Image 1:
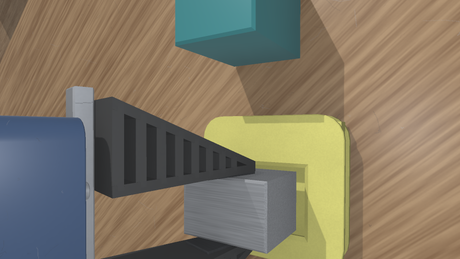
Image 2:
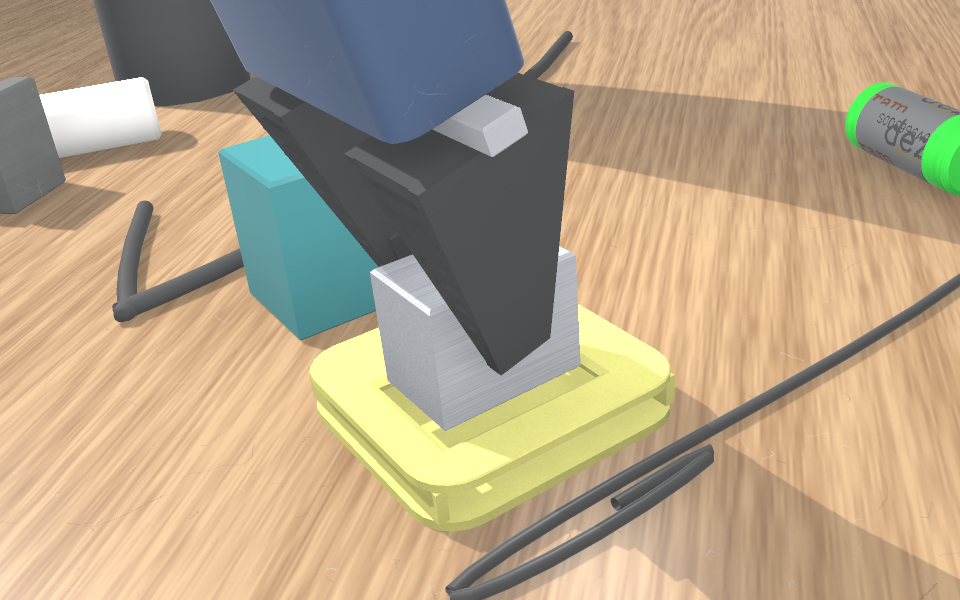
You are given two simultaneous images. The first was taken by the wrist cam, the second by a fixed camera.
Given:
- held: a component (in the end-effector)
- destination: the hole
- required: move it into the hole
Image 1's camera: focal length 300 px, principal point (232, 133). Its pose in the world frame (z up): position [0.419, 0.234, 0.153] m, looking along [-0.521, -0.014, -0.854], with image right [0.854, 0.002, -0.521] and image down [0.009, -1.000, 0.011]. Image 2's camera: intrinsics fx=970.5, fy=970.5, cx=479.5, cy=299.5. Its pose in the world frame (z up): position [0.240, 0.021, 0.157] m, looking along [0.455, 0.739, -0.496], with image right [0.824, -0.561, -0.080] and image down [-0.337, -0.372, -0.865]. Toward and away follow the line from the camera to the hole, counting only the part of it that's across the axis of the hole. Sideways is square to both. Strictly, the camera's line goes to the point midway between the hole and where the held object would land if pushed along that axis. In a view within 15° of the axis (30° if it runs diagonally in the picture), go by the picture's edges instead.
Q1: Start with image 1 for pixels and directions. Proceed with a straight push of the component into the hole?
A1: Yes. It's lined up and straight, so guide it straight in.
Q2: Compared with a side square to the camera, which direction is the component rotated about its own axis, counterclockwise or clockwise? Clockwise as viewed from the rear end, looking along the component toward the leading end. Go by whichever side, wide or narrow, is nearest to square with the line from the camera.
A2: clockwise
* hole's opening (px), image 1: (259, 197)
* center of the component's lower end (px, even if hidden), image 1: (257, 195)
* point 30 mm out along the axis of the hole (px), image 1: (228, 210)
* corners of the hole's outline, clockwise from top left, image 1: (221, 162), (304, 168), (303, 238), (220, 221)
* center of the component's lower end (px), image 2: (484, 375)
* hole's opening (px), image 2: (488, 377)
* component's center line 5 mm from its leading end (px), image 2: (482, 359)
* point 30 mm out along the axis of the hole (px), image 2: (478, 276)
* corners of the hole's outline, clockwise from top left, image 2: (378, 384), (523, 321), (599, 371), (446, 445)
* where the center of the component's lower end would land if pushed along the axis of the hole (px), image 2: (484, 376)
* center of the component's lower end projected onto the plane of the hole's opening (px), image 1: (258, 195)
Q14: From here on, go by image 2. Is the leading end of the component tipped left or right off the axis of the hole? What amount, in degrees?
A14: 0°
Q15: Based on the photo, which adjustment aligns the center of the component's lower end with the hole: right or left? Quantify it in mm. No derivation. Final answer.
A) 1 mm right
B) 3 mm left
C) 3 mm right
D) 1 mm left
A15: A
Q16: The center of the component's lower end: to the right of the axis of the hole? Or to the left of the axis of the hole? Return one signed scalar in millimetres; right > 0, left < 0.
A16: -1
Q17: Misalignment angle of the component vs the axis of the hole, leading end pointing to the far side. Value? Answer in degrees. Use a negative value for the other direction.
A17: 0
